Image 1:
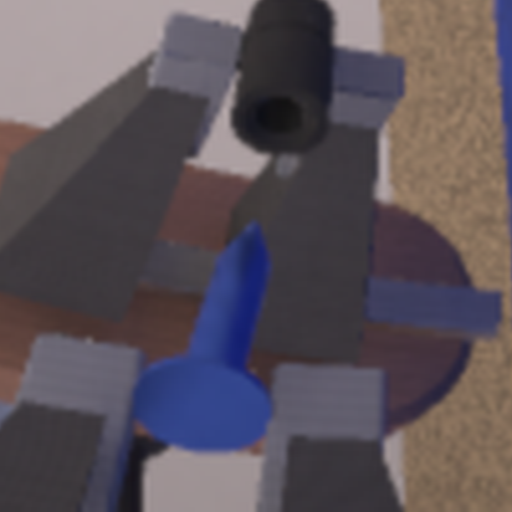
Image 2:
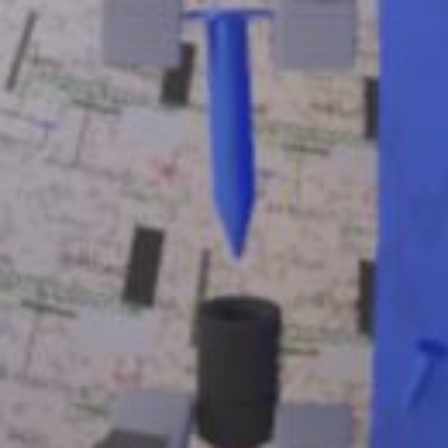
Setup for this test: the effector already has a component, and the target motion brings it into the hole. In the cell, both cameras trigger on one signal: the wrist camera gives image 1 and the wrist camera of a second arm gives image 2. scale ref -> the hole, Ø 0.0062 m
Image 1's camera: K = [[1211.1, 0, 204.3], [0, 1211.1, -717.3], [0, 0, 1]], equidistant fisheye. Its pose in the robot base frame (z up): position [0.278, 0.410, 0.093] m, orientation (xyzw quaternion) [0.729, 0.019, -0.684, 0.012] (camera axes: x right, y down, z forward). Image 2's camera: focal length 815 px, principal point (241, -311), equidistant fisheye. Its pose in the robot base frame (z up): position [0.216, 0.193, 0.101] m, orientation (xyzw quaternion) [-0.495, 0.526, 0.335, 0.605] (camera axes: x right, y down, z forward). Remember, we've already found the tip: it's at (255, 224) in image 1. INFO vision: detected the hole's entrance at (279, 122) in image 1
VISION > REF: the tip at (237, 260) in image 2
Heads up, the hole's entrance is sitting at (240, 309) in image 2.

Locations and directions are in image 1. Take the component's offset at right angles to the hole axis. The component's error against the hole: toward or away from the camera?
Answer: Away
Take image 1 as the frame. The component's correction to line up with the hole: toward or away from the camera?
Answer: Toward
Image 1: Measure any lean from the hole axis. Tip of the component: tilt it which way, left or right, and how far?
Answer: 4° to the left
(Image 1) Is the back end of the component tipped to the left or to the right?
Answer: left
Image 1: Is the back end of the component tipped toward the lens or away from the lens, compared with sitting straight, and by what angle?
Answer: Toward the lens, 10°
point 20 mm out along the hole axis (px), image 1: (265, 231)
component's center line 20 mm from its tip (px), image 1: (227, 322)
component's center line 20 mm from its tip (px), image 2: (230, 118)
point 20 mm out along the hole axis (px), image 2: (244, 185)
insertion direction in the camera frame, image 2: [-0.03, 0.94, -0.33]
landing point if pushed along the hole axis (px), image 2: (235, 331)
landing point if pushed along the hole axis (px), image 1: (264, 165)
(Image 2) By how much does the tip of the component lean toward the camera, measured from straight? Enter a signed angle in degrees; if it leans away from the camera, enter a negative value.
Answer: 9°
